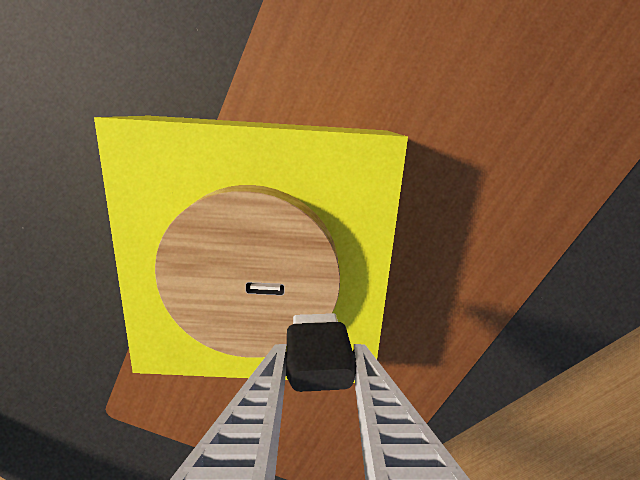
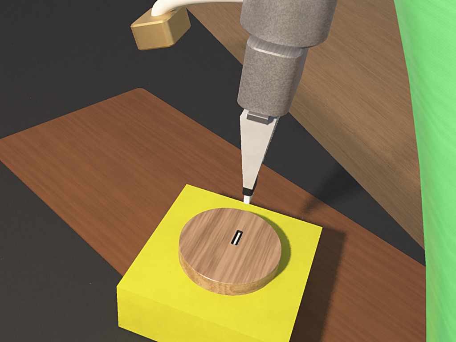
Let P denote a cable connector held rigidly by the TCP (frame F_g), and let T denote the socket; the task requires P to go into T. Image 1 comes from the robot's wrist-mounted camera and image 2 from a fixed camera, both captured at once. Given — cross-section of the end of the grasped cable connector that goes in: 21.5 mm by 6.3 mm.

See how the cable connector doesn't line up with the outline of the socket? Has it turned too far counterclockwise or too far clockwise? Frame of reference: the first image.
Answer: counterclockwise
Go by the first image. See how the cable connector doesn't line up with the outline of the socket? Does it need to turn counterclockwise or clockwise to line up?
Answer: clockwise
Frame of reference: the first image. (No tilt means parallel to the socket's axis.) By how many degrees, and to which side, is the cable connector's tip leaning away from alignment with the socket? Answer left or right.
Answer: 4 degrees, left
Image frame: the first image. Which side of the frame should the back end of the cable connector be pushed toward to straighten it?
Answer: Left
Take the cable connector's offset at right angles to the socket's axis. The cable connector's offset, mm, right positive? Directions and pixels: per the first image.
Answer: 29.4 mm
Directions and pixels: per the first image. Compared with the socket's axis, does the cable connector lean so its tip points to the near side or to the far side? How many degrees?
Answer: Far side, 4 degrees
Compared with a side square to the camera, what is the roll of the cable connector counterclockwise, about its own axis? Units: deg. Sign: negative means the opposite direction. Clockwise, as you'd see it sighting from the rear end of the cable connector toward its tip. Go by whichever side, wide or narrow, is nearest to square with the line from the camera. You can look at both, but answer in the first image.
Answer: -6
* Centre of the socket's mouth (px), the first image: [265, 288]
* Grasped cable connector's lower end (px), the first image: [315, 319]
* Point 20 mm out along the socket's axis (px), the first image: [259, 306]
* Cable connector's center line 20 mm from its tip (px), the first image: [317, 341]
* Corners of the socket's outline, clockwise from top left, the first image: [245, 282], [284, 284], [283, 295], [246, 293]
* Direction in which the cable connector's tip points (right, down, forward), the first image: [-0.08, -0.28, 0.96]
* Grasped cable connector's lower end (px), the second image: [248, 198]
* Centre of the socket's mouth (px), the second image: [237, 237]
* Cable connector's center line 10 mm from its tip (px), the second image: [249, 190]
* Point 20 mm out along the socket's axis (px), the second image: [239, 224]
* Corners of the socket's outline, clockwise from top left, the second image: [237, 229], [243, 231], [236, 245], [230, 243]
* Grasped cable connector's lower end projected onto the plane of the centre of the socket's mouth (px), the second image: [244, 219]
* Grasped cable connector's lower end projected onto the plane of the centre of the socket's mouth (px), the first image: [315, 289]
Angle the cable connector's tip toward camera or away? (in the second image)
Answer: away
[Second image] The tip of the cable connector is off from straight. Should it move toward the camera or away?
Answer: away
